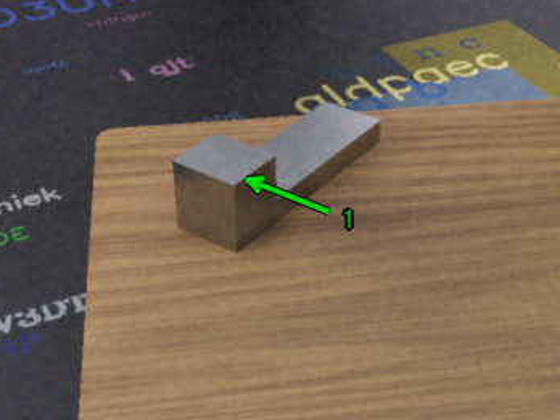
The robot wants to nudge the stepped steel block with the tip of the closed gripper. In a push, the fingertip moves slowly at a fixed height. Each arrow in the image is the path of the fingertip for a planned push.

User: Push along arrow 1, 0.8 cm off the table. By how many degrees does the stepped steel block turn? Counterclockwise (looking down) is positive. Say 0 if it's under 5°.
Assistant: -22
